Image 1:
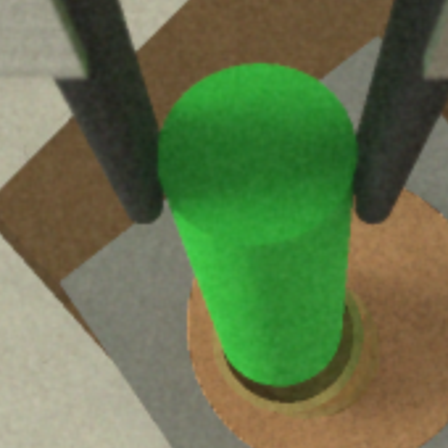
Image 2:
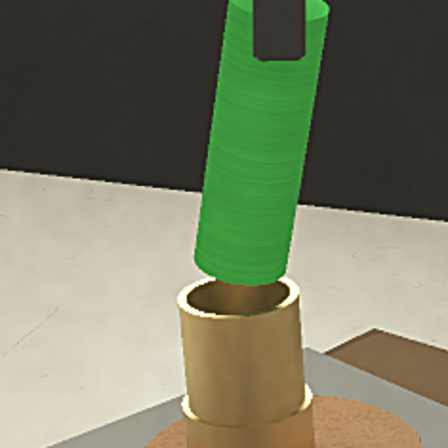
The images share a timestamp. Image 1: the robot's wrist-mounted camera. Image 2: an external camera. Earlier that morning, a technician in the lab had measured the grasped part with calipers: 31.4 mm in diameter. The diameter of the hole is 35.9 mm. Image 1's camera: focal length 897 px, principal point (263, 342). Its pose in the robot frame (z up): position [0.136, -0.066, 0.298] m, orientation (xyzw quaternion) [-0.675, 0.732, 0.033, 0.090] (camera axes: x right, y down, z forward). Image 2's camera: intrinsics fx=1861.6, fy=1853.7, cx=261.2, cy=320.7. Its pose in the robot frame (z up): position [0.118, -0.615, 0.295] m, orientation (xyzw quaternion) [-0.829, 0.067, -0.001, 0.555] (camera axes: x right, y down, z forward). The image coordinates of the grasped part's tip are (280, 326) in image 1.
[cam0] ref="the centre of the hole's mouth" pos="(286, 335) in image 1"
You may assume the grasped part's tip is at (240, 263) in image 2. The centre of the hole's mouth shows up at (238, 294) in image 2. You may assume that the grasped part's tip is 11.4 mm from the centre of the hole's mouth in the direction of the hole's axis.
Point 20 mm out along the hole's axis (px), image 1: (274, 329)
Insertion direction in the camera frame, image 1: [0.18, 0.07, 0.98]
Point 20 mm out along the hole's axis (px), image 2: (233, 239)
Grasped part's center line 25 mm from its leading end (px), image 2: (250, 196)
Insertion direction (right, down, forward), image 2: [0.07, 0.92, 0.38]
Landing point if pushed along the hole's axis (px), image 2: (242, 294)
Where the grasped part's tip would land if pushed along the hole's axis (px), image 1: (286, 329)
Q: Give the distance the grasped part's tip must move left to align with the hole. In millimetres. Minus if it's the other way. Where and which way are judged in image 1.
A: 0
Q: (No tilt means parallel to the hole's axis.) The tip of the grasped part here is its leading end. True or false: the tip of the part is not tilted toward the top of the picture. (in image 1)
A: True
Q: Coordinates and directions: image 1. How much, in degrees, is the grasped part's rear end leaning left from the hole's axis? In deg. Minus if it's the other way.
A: -6.5
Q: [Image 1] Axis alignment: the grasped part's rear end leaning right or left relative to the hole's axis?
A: Right
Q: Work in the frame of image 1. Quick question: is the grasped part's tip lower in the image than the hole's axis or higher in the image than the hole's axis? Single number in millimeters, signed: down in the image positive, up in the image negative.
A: -2
